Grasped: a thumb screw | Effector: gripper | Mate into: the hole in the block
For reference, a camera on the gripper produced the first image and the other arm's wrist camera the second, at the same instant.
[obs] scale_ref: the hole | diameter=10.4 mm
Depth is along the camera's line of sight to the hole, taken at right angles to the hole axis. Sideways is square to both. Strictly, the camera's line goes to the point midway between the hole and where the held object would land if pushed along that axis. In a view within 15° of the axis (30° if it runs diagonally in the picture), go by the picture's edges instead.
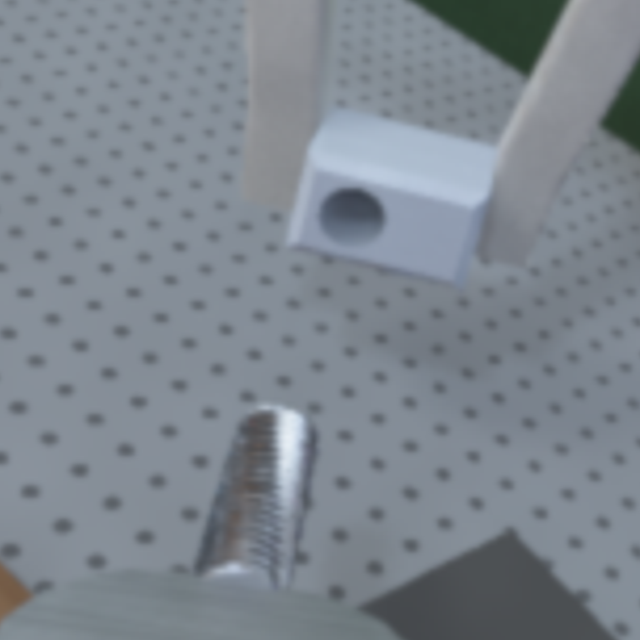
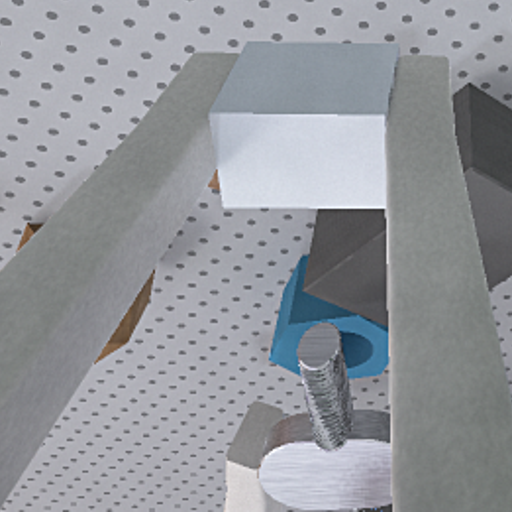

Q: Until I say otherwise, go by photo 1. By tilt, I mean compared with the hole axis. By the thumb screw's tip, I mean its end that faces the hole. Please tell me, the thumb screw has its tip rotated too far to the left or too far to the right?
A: Too far to the left.
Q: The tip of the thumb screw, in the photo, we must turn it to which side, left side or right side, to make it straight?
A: right
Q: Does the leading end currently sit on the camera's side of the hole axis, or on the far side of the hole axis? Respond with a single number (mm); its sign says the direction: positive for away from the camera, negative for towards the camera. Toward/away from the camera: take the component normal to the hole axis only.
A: 4
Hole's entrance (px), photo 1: (352,217)
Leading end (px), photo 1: (277,438)
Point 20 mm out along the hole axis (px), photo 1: (330,273)
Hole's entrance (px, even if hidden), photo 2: (291,173)
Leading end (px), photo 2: (319,344)
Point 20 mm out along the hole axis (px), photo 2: (298,247)
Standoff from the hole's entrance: 56 mm
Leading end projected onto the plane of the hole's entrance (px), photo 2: (300,156)
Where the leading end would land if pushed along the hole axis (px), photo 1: (351,239)
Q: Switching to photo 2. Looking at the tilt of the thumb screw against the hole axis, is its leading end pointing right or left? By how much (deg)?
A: 3° left
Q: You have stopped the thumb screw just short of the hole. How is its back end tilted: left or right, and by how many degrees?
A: Right, 3°
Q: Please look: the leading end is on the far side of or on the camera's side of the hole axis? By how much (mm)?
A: 3 mm to the far side
